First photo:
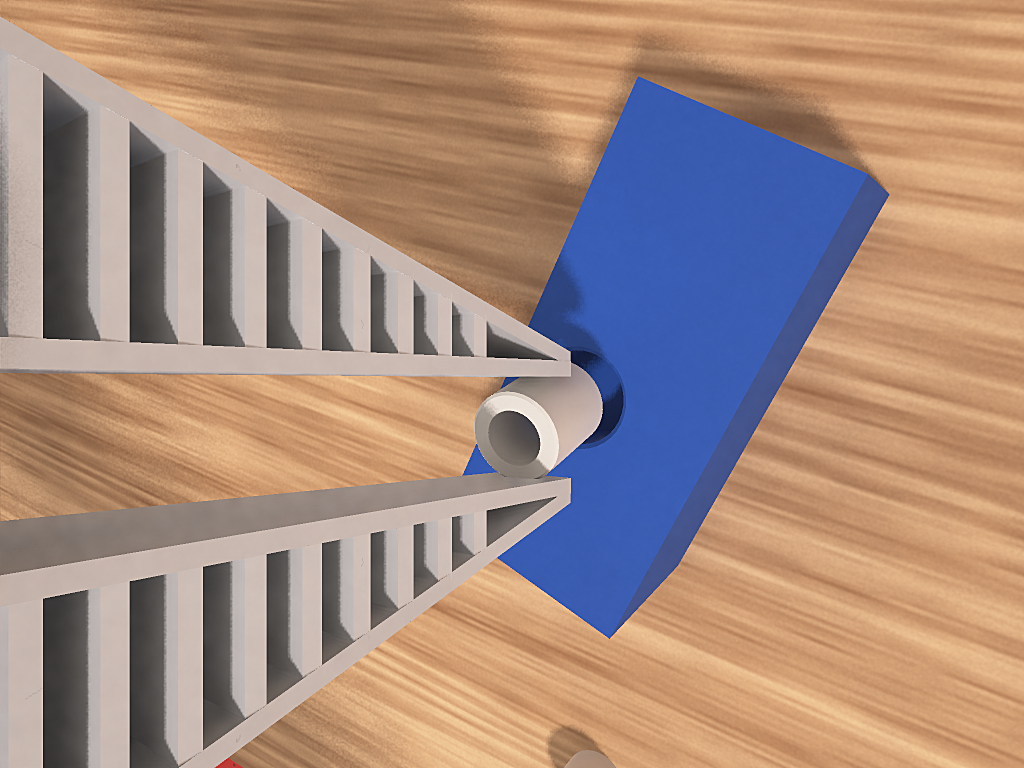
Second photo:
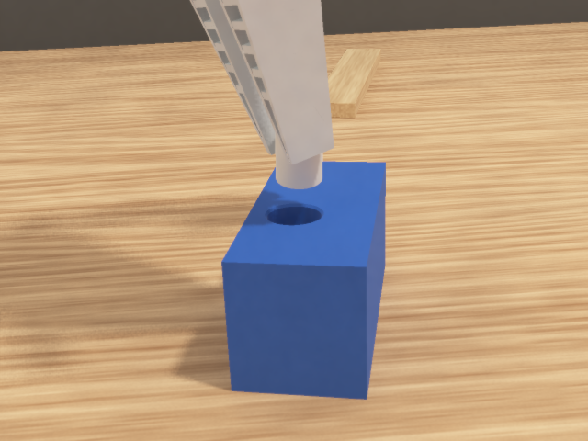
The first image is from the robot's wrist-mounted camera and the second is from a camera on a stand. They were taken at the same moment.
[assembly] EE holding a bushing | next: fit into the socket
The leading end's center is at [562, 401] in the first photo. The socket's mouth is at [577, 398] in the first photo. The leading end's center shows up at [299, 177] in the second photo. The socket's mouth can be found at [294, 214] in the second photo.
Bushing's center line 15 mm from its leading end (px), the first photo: [519, 434]
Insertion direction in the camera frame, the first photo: [0.47, -0.13, 0.87]
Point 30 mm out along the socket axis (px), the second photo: [290, 120]
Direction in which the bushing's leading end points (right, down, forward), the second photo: [0.00, 0.84, 0.54]
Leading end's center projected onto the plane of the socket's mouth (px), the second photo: [300, 211]
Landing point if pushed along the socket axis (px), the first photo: [589, 392]
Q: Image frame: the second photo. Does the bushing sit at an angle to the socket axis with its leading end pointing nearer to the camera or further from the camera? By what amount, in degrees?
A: Further, 10.7°
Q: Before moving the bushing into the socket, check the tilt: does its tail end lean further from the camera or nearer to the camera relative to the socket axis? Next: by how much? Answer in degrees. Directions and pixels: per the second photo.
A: Nearer, 10.7°
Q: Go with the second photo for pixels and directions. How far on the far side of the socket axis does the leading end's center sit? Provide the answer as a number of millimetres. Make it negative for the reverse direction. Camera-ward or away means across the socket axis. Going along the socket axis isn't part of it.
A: 1.8
